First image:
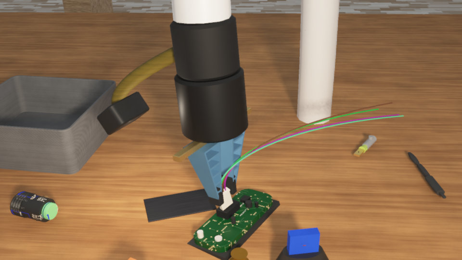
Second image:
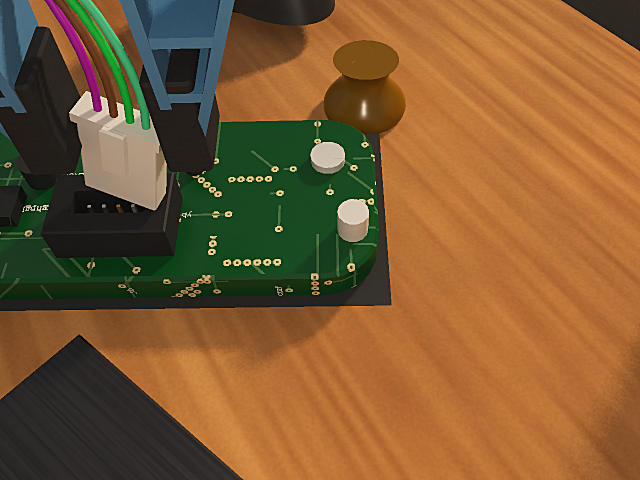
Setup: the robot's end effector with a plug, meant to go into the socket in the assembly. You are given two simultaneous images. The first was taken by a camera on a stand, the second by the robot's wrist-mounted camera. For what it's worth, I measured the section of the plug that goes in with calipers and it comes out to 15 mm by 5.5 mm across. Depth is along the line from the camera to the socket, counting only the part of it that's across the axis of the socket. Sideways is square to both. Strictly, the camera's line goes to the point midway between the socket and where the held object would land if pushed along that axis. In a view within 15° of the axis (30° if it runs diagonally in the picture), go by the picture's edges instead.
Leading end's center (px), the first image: [226, 205]
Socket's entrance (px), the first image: [227, 205]
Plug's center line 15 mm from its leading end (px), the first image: [223, 196]
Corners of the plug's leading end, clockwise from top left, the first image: [219, 208], [230, 200], [233, 202], [223, 210]
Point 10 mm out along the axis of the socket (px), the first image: [227, 197]
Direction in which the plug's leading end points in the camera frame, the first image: [0.22, 0.79, 0.57]
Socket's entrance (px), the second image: [108, 201]
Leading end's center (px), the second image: [126, 188]
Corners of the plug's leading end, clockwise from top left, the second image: [97, 166], [166, 191], [155, 211], [84, 185]
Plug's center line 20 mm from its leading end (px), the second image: [122, 119]
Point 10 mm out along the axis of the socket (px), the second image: [93, 169]
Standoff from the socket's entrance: 2.4 mm
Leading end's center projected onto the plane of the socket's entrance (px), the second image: [129, 196]
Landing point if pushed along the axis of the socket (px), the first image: [226, 207]
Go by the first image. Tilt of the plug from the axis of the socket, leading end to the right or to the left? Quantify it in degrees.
Right, 8°
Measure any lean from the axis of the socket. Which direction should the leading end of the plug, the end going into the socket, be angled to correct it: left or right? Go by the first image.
left
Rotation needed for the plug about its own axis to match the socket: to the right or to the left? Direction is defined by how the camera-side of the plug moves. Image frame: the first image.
Right
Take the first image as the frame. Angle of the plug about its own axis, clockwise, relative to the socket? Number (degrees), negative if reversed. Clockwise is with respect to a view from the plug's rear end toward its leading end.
+17
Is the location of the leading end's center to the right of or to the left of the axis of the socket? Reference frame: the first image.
Left
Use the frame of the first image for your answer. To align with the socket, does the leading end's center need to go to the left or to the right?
Right
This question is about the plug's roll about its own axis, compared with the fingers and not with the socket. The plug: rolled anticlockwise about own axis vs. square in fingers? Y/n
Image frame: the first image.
No
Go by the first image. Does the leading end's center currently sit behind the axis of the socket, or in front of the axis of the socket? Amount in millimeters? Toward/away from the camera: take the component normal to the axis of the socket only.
In front, 3.9 mm
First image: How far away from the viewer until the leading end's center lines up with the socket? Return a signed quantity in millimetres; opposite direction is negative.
+3.9
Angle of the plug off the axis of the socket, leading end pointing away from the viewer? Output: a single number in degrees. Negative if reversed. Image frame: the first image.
+11
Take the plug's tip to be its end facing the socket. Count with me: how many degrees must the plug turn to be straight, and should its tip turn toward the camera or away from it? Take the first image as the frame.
11 degrees, toward the camera.
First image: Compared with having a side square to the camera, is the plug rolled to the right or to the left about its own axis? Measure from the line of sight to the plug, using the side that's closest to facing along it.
Right
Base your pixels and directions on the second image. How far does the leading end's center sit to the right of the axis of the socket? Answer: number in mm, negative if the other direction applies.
+4.1
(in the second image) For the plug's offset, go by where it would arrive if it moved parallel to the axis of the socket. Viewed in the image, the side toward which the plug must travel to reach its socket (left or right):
Left
